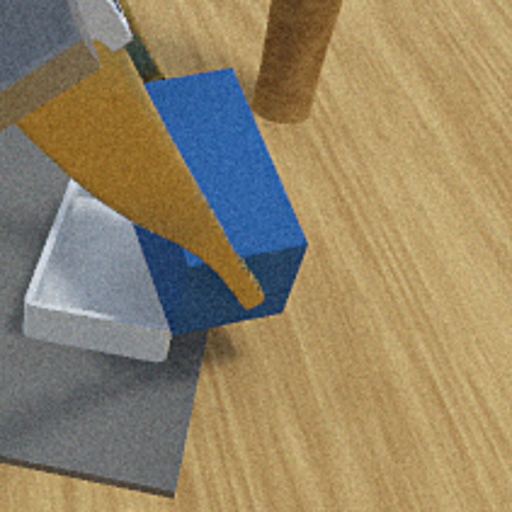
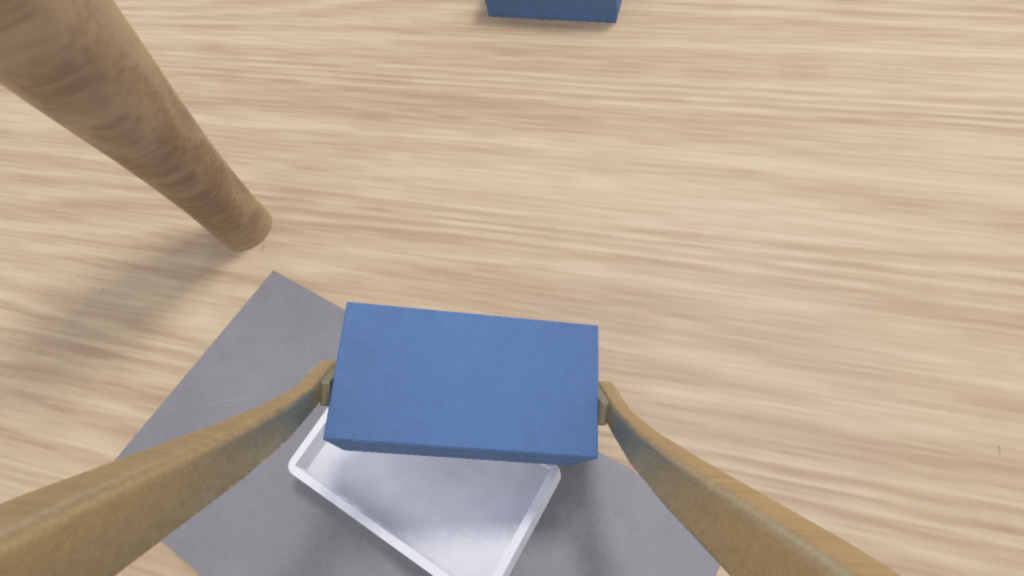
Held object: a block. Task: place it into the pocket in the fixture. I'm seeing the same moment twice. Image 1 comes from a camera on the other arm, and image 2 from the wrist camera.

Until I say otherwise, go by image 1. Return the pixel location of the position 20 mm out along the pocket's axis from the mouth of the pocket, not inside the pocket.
(128, 171)

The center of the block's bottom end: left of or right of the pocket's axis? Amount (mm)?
right, 17.2 mm

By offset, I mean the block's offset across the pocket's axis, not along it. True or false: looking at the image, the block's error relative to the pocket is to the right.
True

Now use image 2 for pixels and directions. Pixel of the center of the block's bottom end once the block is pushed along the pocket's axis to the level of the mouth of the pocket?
(471, 409)

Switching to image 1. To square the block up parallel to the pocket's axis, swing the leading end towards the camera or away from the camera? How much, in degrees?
towards, 17 degrees

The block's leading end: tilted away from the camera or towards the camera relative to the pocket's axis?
away

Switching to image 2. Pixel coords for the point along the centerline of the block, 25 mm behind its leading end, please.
(470, 378)

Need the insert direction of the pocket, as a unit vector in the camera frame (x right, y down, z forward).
[0.13, 0.46, 0.88]

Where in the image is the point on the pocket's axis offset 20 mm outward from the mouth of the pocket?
(390, 448)

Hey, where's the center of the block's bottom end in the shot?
(463, 399)

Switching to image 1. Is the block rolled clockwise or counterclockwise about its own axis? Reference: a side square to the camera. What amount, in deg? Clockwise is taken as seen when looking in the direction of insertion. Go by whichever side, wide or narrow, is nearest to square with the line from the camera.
counterclockwise, 28 degrees

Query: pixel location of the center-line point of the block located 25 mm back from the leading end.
(211, 162)

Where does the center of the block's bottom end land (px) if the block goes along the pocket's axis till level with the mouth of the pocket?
(188, 266)

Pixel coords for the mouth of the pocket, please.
(119, 244)

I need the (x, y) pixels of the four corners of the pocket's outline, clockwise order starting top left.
(80, 174), (196, 195), (163, 325), (32, 300)

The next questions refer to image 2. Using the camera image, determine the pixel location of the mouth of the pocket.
(418, 466)

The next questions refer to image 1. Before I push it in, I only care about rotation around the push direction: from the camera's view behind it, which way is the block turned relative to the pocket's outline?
Counterclockwise

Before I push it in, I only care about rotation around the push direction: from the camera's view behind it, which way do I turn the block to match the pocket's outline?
Clockwise

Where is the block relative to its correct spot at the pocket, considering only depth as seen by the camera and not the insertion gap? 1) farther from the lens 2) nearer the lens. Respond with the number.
2

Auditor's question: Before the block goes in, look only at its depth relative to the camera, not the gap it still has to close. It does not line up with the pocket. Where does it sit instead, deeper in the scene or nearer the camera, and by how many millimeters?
Nearer the camera, 4.6 mm

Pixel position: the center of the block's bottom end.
(193, 237)

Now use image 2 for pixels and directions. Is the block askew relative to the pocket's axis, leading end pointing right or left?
left
